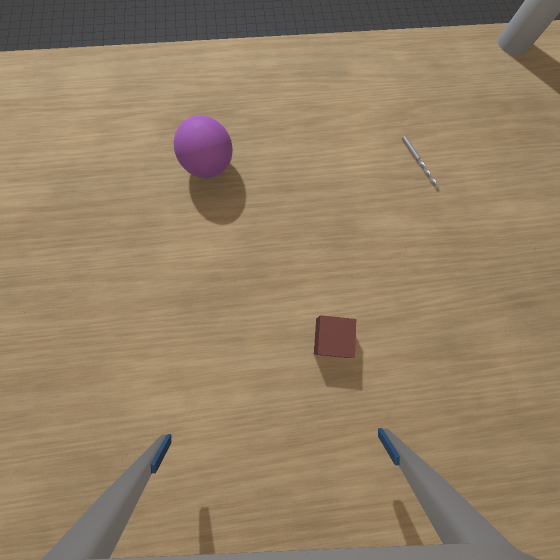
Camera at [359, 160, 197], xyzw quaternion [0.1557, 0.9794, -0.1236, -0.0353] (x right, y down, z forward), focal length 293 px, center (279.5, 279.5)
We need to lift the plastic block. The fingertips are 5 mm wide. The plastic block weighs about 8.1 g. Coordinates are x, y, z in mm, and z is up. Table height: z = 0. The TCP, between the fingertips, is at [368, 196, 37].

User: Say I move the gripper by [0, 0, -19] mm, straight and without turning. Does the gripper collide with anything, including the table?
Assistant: No

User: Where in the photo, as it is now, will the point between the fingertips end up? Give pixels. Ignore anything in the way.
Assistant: [275, 426]

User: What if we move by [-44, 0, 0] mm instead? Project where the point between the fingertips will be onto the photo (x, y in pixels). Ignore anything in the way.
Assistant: [357, 404]
